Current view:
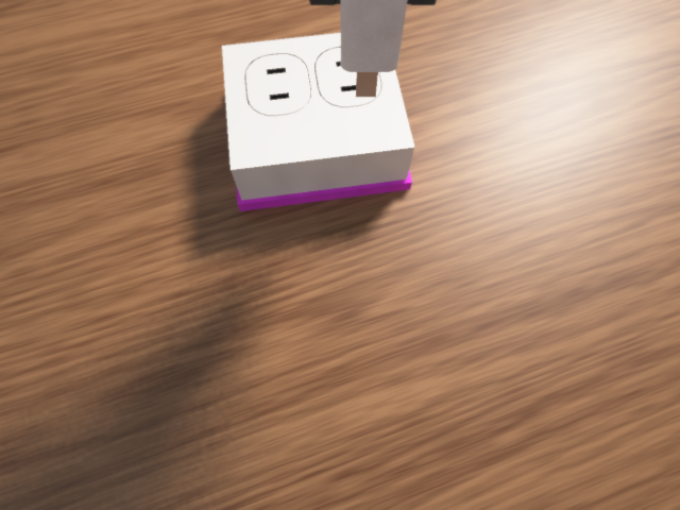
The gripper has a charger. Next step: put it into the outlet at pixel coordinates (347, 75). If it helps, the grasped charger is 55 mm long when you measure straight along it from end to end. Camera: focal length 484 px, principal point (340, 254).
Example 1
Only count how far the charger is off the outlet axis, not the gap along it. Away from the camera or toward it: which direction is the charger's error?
Toward the camera.

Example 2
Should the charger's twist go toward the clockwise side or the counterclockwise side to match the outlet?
counterclockwise

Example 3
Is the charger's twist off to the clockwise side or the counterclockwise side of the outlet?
clockwise

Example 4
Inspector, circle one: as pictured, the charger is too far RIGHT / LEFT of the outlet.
Right

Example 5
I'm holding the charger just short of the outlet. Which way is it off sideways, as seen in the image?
Right.

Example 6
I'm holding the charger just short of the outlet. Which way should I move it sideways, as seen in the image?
Left.
